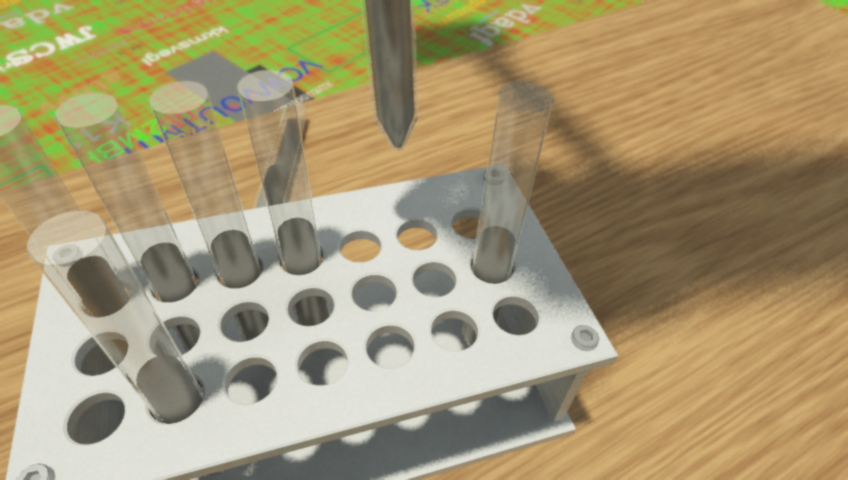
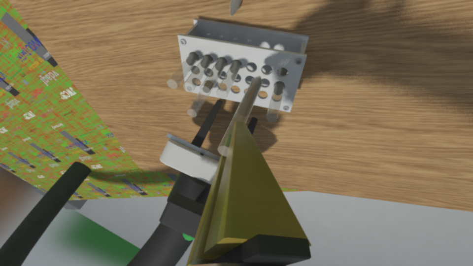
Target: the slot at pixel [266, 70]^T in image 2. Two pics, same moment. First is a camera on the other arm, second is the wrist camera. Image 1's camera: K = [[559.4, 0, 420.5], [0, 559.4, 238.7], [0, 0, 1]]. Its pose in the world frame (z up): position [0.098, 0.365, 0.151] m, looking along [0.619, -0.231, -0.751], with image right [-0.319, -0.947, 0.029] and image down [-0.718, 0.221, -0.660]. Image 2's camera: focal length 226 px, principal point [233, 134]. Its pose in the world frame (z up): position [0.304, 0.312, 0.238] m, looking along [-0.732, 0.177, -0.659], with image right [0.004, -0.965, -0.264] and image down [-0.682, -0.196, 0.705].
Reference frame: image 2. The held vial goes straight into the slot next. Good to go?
Not yet. Tilt the held vial's back end 3 degrees right, pivoting on its leading end. Shift the held vial 4 mm right and 6 mm farther from the camera. Then guide it straight in.

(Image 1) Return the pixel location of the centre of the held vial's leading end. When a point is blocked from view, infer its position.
[398, 147]

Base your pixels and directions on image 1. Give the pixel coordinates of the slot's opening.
[417, 233]

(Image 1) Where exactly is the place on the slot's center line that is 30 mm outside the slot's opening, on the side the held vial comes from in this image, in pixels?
[420, 141]

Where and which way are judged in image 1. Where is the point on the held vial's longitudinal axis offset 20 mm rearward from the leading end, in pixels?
[392, 71]

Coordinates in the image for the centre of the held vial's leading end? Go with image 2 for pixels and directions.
[259, 76]

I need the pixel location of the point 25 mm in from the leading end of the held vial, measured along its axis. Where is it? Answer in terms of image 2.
[252, 93]

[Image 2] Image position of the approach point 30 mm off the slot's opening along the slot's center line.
[260, 88]

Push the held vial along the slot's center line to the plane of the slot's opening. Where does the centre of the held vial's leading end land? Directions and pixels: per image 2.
[264, 63]

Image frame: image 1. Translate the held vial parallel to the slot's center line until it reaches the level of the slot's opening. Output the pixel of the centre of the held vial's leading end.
[398, 218]
